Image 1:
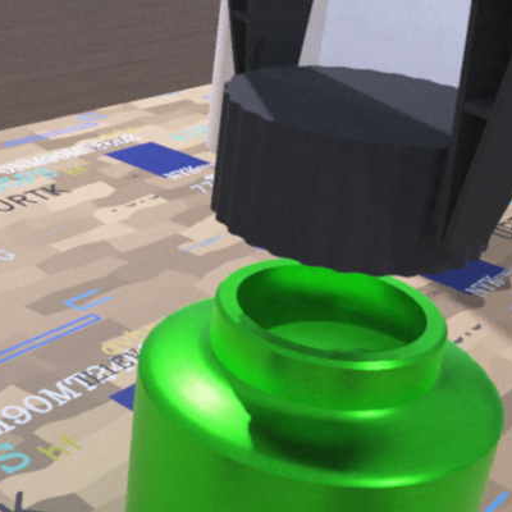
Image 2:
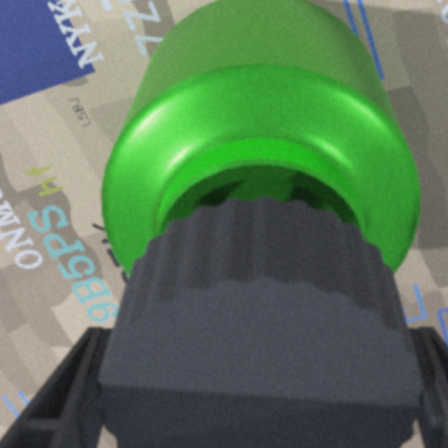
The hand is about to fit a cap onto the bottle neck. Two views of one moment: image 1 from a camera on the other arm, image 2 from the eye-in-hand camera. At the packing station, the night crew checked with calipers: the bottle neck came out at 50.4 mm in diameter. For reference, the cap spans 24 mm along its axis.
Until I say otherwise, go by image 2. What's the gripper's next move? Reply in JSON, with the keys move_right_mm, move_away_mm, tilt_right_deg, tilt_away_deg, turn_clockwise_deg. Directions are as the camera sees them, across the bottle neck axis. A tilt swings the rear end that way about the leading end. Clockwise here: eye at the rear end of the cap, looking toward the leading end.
{"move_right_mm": -0.2, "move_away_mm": -0.1, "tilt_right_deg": 0, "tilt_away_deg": 0, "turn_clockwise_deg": 0}
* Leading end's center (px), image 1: (347, 217)
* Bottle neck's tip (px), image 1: (330, 304)
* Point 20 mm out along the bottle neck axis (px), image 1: (346, 219)
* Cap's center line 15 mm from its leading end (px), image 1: (359, 148)
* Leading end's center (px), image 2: (261, 314)
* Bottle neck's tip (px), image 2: (260, 255)
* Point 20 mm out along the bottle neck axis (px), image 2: (260, 312)
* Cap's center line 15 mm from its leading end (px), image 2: (260, 367)
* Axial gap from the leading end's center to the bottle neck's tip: 20 mm
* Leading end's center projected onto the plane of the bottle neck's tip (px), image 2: (261, 255)
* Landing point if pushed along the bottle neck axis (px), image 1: (330, 305)
